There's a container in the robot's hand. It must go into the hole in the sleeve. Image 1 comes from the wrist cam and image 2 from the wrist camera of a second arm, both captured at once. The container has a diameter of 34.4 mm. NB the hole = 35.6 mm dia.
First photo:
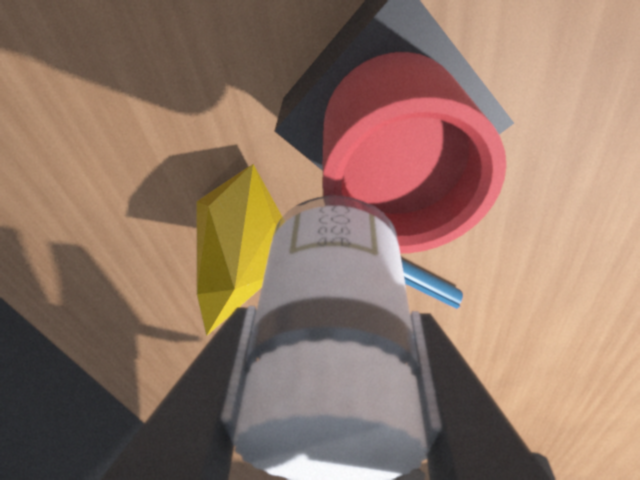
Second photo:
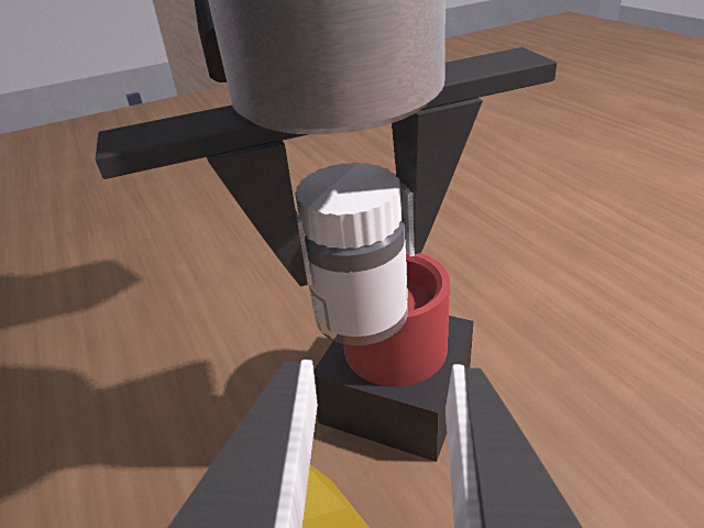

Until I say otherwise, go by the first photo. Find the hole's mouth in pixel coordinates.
(411, 188)
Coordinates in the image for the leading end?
(334, 241)
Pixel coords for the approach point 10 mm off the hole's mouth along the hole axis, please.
(418, 211)
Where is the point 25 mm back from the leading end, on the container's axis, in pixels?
(332, 314)
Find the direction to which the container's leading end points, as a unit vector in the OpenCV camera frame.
[0.05, -0.67, 0.74]
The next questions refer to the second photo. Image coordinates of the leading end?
(361, 315)
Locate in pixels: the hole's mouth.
(393, 281)
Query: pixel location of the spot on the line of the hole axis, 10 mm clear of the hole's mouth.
(392, 261)
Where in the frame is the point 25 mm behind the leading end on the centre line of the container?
(355, 261)
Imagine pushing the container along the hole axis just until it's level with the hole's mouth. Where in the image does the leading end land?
(361, 319)
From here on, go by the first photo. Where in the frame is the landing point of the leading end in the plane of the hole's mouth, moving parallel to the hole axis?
(334, 237)
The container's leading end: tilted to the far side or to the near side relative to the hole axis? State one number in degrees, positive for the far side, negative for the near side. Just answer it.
-0.6
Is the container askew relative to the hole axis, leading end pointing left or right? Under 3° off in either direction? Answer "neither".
neither
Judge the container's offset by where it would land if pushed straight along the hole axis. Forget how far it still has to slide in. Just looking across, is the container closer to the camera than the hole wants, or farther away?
farther away
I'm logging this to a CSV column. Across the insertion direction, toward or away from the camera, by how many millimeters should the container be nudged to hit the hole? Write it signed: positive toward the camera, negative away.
12.7
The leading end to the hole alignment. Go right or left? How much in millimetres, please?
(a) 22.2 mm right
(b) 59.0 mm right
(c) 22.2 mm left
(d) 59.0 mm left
a
